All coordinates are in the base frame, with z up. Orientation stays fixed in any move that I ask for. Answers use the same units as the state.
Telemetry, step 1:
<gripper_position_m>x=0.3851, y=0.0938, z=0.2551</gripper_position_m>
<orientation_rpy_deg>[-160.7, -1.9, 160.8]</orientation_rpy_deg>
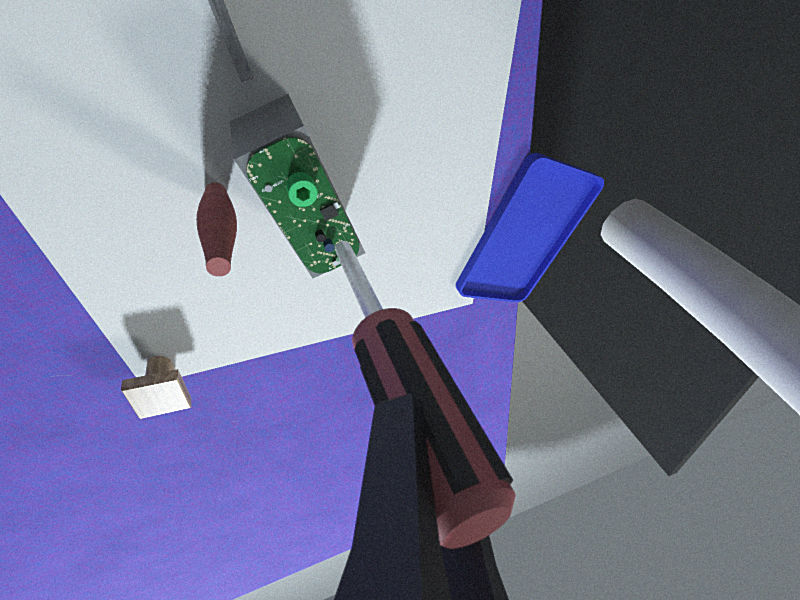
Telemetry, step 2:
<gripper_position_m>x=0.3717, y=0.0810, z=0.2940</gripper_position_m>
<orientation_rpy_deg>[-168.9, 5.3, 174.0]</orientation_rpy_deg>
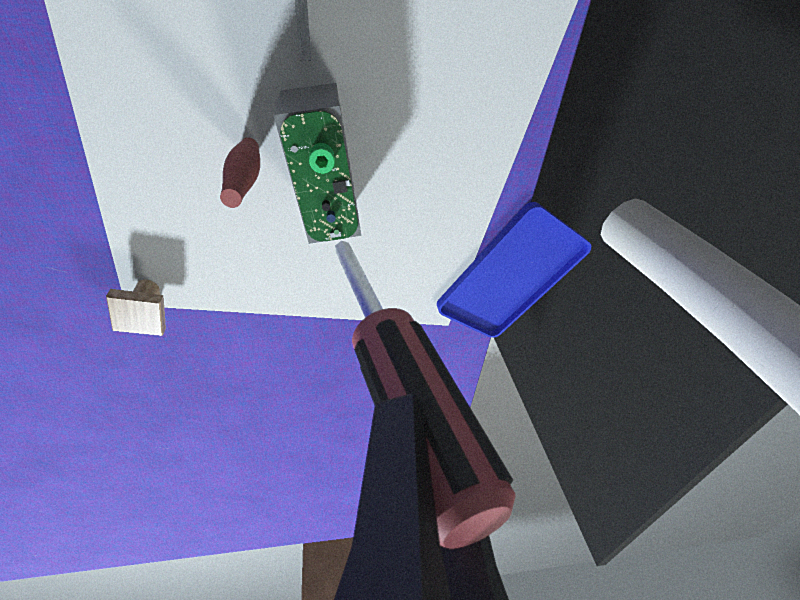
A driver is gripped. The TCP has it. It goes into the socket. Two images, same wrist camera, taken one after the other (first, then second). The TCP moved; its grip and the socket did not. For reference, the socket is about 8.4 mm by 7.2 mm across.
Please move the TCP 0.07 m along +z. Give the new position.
x=0.3717, y=0.0810, z=0.3640
